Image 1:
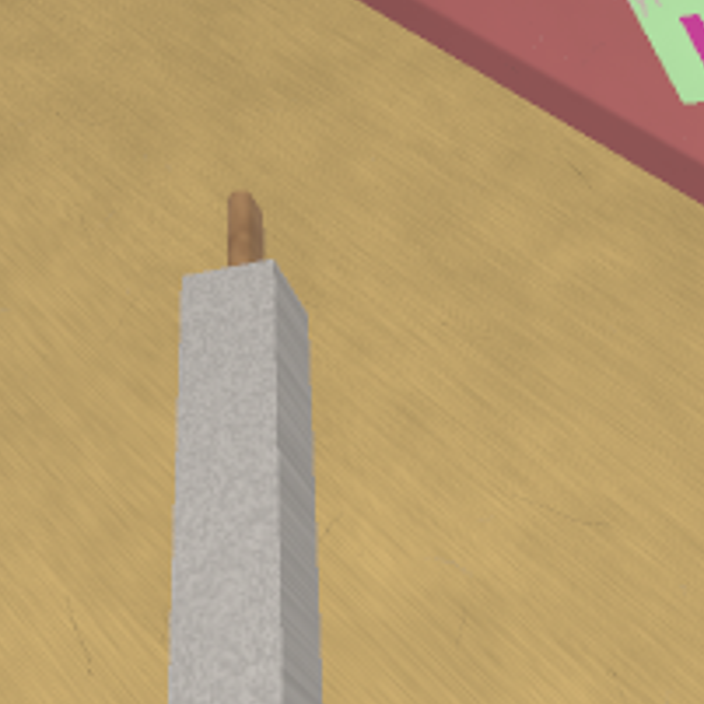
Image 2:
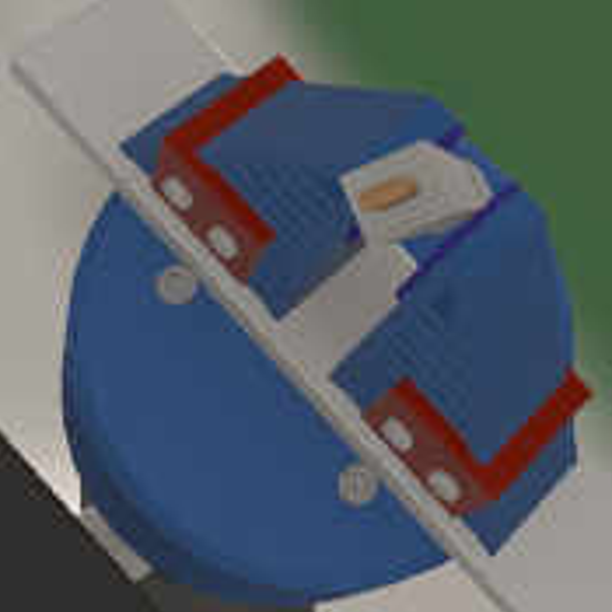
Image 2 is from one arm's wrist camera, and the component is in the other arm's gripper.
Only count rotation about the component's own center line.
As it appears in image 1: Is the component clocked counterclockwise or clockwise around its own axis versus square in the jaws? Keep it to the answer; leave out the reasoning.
Counterclockwise
